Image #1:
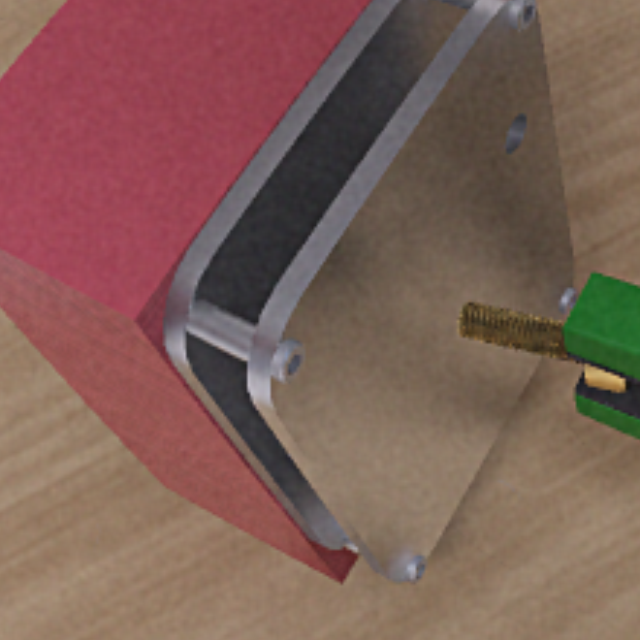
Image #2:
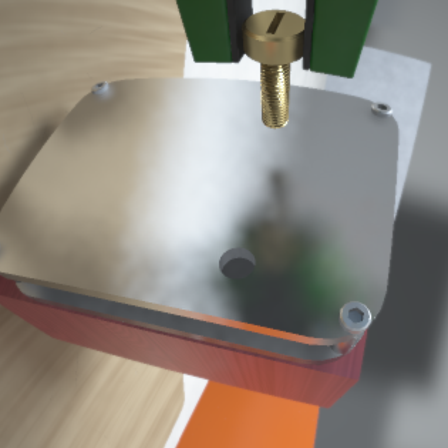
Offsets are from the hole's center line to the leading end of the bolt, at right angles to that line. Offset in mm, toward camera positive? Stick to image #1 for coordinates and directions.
15 mm
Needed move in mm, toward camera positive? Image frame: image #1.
-15 mm
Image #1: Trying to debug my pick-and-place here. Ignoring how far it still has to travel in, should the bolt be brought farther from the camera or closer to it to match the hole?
Farther
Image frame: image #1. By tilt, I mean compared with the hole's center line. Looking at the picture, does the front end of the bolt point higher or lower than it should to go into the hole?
lower
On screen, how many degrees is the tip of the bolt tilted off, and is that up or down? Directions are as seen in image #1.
9.7°, down
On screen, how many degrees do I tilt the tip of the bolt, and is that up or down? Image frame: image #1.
9.7°, up
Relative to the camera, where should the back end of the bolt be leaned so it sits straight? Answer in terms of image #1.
Toward the camera
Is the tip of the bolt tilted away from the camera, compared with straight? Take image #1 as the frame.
No
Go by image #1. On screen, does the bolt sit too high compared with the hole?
No
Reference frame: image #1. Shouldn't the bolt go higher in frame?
Yes
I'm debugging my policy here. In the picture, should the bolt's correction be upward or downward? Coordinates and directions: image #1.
Upward
